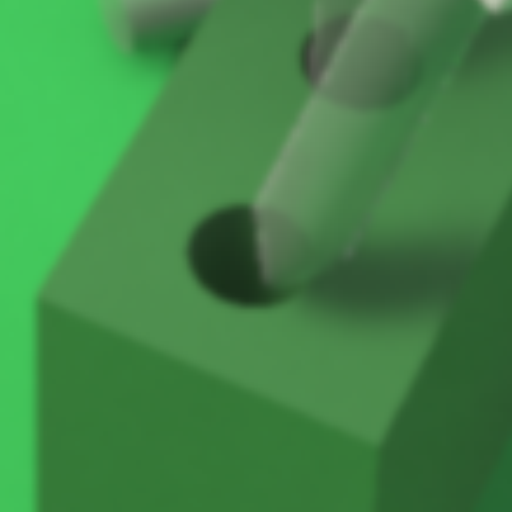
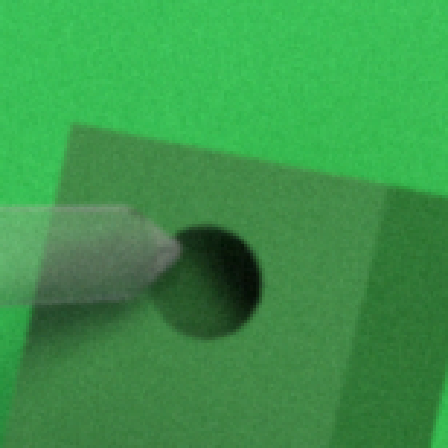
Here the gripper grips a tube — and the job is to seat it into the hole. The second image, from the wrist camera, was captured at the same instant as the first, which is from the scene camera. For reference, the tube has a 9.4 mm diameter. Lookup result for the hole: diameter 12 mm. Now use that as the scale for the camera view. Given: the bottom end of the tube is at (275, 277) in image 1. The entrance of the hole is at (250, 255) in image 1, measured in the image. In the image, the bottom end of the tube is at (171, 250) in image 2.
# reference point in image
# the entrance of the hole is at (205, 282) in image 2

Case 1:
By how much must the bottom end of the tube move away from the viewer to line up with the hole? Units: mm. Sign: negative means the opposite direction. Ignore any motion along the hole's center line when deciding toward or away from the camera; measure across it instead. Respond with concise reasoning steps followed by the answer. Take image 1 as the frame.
Image 1: leading end at (275, 277), hole at (250, 255)
Image 2: leading end at (171, 250), hole at (205, 282)
Let g be the gap along the axis, d the offset away from image 1's camera, and s the offset to the right in image 1
s ≈ 2.4 mm
In image 1 it looks -1.8 mm out along the axis: 0.62 g + 0.79 d = -1.8
In image 2 it looks -3.3 mm across the axis (down is positive): 0.99 d + 0.14 s = -3.3
Solving: g = 1.8 mm, d = -3.7 mm
=> 3.7
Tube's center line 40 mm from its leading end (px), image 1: (424, 7)
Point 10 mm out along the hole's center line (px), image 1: (253, 185)
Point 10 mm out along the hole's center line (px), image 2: (169, 282)
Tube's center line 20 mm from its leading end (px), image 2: (41, 255)
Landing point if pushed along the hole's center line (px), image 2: (177, 250)
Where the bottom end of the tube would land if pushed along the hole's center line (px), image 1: (275, 290)
